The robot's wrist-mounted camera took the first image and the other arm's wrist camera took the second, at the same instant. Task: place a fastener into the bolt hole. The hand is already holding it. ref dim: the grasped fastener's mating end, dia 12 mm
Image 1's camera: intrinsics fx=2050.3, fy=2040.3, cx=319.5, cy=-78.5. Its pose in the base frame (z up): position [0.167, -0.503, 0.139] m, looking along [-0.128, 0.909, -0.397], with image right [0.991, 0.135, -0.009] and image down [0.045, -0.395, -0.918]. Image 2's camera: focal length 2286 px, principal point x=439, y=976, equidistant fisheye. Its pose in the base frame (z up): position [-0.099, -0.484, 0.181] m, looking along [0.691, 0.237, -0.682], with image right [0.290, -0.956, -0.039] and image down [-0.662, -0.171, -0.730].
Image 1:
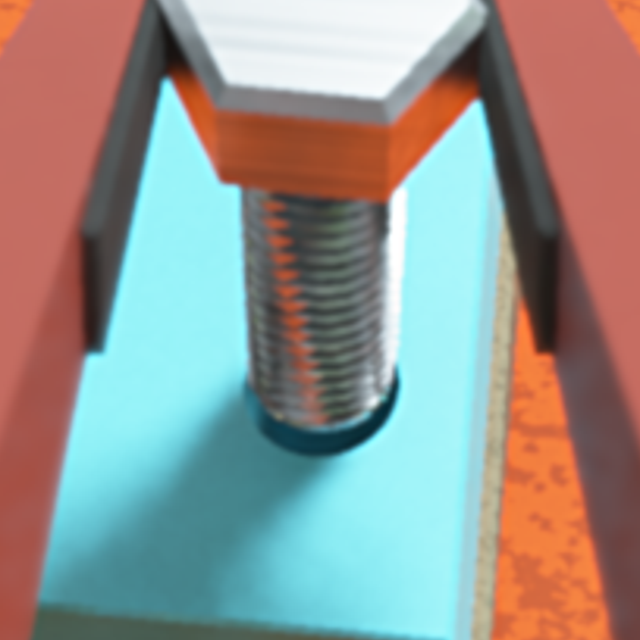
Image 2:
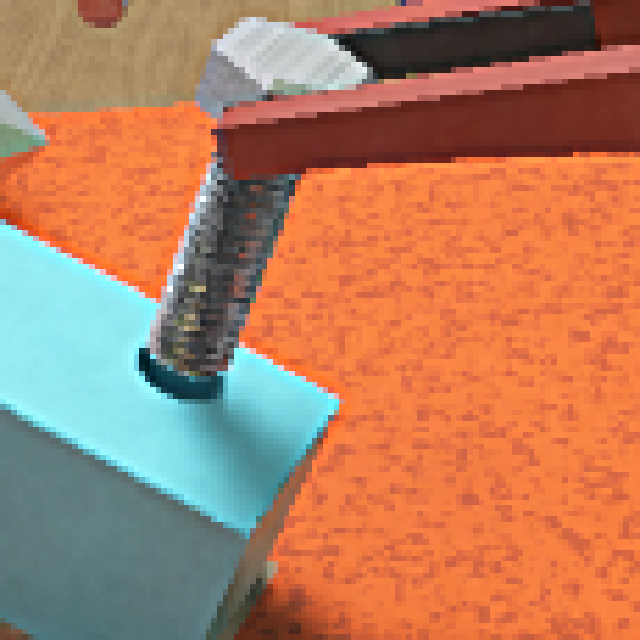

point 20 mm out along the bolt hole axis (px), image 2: x=230, y=253
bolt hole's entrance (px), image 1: x=322, y=384
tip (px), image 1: x=320, y=367

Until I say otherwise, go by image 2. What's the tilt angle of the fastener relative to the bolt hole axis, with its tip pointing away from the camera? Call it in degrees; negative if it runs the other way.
-4
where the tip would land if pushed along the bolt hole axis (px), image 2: x=181, y=370

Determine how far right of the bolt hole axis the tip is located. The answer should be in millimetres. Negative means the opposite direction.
0.0
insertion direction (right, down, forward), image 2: [-0.38, 0.58, 0.72]
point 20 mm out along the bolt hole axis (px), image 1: x=303, y=253
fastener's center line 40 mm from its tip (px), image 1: x=320, y=47
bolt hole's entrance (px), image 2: x=181, y=370
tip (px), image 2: x=187, y=354
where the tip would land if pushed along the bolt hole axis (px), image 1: x=322, y=384

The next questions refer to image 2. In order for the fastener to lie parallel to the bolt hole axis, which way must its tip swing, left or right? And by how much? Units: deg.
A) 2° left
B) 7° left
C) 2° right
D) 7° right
A

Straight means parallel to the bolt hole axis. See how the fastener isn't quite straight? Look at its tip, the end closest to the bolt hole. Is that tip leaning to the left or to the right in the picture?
Right

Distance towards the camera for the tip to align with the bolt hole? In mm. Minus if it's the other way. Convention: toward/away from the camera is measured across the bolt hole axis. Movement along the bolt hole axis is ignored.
+0.1
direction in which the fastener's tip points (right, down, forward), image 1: [0.00, 0.69, 0.73]
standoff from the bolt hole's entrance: 2.8 mm
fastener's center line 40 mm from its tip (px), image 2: x=284, y=94
